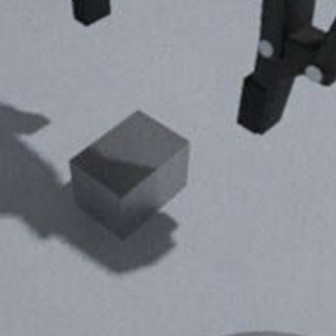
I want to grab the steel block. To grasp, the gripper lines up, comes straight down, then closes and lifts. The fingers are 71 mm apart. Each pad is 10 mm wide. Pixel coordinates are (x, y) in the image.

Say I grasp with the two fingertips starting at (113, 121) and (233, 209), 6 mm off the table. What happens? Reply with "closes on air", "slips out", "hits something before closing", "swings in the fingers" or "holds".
holds
